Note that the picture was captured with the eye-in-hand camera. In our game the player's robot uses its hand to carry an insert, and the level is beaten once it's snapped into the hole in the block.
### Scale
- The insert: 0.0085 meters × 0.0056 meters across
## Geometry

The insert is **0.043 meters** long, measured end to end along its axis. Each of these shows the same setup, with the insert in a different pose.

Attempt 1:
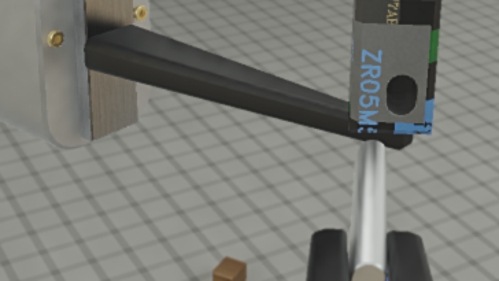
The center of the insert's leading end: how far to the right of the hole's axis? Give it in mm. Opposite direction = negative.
-8

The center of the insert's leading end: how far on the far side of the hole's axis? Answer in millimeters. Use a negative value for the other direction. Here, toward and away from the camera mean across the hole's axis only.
2

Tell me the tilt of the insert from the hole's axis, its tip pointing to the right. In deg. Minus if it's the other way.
2.9

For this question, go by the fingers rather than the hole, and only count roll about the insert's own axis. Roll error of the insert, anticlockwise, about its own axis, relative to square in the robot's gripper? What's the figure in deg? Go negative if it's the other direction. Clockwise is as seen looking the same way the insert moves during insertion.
-12.7

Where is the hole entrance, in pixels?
(401, 95)

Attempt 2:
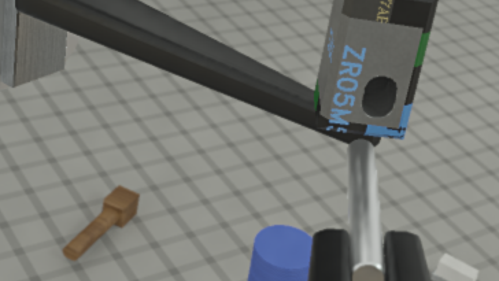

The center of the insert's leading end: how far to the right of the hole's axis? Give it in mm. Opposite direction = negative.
-6

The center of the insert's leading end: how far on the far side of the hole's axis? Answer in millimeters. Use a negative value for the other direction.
7

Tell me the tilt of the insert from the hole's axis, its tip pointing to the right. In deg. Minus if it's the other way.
2.7

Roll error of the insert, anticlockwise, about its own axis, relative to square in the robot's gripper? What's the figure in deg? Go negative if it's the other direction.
9.1

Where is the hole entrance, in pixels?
(379, 97)
